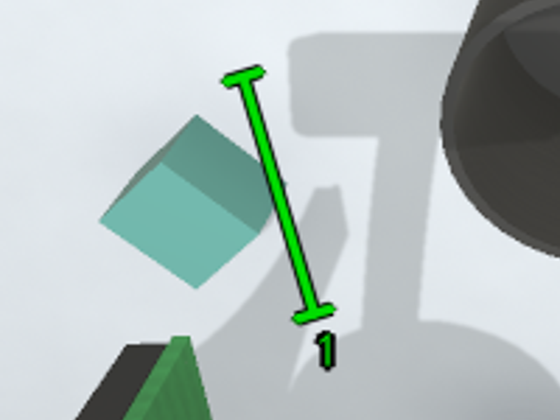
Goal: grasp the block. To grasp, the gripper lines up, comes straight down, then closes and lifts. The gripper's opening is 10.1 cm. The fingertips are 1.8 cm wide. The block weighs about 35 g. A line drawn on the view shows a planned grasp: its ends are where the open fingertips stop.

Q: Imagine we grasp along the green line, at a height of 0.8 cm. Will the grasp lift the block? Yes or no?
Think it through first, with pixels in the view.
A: Open fingertips: [243, 76] and [314, 313]
Way in: clear.
The fingers overlap it by 2.1 cm from their tips.
They meet a corner or a slope.
That's too steep for friction to hold.
Answer: No
